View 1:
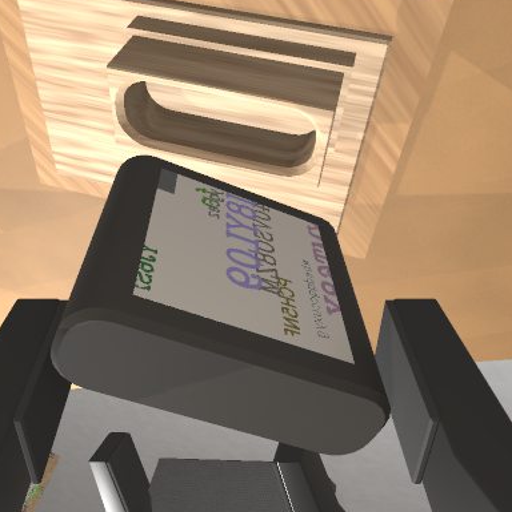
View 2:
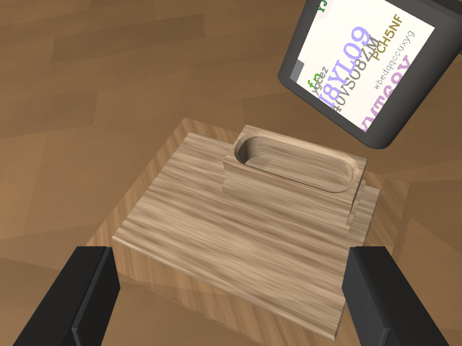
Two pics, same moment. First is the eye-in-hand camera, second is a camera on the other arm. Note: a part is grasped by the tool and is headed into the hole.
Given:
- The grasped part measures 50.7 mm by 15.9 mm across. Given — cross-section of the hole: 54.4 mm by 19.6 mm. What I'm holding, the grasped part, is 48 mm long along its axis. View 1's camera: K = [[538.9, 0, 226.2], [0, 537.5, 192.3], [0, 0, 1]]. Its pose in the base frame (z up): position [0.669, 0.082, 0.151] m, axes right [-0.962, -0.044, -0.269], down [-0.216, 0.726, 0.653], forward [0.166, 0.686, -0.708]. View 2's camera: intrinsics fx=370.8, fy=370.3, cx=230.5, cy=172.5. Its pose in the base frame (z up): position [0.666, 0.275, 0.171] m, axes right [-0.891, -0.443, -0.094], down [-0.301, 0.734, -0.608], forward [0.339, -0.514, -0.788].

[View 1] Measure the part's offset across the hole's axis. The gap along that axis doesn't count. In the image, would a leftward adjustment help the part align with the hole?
Yes
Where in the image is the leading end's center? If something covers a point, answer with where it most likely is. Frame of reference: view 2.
(331, 108)
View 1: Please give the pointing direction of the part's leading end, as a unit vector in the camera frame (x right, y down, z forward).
[0.00, -0.50, 0.87]
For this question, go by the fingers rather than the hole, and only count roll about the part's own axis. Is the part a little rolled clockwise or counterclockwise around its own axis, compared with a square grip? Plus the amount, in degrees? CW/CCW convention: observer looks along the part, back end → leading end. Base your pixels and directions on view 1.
22.9° clockwise
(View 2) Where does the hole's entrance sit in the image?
(294, 159)
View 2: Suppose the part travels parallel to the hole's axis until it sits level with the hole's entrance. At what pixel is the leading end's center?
(322, 162)
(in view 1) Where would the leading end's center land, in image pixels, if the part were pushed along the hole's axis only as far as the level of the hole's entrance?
(260, 129)
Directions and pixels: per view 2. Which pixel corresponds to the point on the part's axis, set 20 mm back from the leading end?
(356, 62)
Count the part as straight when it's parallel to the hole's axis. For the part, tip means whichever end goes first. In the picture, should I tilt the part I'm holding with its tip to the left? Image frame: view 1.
No
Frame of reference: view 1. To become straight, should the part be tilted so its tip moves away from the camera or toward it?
It should be tilted so its tip moves toward the camera.
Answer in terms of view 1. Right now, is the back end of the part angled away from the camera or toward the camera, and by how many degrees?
Toward the camera, 17.5 degrees
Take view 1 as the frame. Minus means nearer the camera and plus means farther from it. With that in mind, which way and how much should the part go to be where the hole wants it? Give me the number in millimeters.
+6.3 mm
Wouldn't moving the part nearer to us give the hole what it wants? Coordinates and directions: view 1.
No
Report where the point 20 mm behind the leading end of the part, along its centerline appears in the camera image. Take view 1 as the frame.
(226, 271)
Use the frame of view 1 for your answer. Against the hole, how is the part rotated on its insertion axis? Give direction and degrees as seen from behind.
Clockwise 18.5°
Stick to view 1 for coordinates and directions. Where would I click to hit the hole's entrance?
(214, 129)
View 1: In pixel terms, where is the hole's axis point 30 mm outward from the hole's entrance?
(178, 202)
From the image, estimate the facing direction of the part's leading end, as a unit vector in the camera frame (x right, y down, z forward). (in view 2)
[-0.24, 0.67, 0.70]
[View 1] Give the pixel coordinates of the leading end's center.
(226, 214)
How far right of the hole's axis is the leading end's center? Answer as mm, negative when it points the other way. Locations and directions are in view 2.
12.9
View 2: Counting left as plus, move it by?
12.9 mm
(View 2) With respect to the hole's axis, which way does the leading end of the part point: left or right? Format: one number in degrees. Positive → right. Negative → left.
-17.6
